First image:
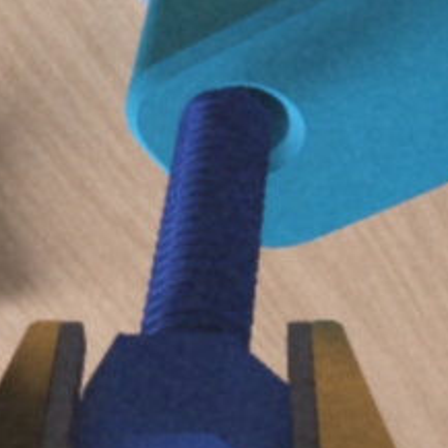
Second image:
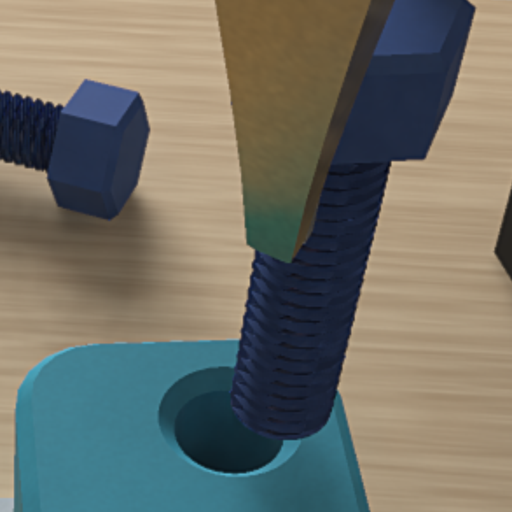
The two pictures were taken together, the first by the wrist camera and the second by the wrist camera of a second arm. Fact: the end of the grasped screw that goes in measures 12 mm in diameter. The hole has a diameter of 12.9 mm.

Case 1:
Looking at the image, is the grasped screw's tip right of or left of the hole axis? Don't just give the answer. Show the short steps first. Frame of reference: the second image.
Tip at [280, 404], hole at [230, 419]
Gap along the axis ≈ 3.8 mm
Pushed straight in, it lands at [276, 426]
Its miss has a component of 45.8 px right
Scale that way ≈ 8.72 px/mm
Offset = 45.8 / 8.72 = 5.3 mm
=> right
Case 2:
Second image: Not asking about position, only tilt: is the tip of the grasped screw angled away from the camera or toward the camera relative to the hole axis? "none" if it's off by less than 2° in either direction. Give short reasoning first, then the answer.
If it were straight, the grasped screw would be seen about 43° from end-on
It's seen about 44° from end-on
Its back end leans 44 - 43 = 1° away from the camera, so its tip points toward the camera
=> none
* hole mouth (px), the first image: [241, 131]
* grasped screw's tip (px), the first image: [226, 121]
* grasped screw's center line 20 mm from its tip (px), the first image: [210, 234]
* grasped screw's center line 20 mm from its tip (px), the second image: [307, 273]
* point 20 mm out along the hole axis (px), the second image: [251, 294]
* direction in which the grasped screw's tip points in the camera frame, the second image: [-0.04, 0.66, 0.75]
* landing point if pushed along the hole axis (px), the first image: [228, 102]
